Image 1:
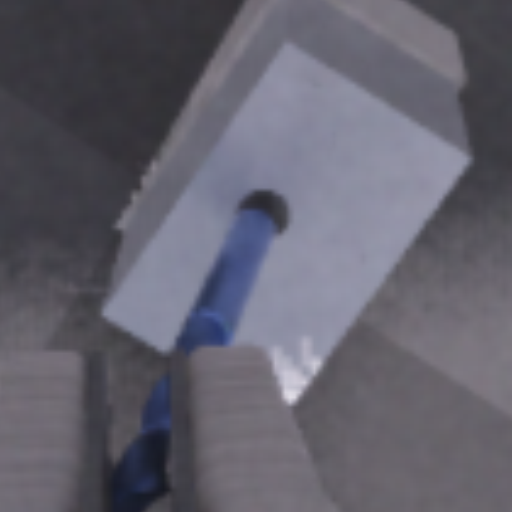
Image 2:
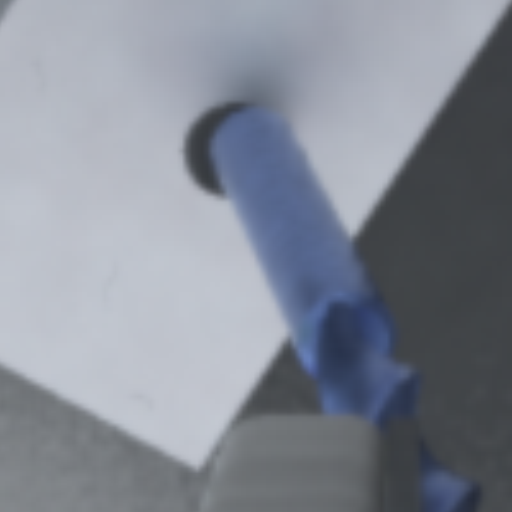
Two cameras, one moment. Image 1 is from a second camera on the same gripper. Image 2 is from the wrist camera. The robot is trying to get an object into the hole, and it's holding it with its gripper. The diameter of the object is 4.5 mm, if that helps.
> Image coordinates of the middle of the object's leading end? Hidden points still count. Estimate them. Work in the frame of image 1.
(253, 228)
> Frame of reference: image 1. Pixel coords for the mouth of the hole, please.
(263, 214)
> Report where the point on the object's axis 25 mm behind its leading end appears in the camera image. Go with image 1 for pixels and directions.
(207, 334)
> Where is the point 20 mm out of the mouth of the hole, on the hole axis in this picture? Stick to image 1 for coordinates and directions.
(256, 295)
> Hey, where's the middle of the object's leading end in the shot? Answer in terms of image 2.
(253, 146)
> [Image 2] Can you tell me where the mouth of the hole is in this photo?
(234, 151)
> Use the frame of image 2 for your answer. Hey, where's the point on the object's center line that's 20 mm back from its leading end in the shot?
(326, 295)
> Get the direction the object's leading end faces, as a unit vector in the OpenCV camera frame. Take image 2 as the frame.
[-0.23, -0.26, 0.94]
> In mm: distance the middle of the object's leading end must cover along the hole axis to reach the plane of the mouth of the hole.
2 mm
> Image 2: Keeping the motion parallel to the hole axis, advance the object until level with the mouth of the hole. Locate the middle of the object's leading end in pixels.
(251, 135)
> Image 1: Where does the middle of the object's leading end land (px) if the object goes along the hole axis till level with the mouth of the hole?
(254, 222)
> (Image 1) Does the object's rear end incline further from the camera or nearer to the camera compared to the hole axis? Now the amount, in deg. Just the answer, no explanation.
Further, 0.8 deg
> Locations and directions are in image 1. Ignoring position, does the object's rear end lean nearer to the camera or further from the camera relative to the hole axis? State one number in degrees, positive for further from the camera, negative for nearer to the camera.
0.8
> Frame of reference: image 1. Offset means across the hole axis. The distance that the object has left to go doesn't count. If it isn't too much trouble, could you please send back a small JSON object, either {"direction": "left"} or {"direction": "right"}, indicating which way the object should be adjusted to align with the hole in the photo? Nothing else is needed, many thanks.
{"direction": "right"}
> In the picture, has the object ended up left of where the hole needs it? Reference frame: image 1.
Yes
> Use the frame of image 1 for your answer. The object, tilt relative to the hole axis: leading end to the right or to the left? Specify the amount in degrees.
Right, 6.8 deg
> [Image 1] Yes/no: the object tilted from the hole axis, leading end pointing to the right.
Yes
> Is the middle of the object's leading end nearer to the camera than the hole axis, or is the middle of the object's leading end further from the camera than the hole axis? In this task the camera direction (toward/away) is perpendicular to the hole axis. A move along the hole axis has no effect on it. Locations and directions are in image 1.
Further
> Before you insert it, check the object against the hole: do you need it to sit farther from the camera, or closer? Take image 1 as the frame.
Closer
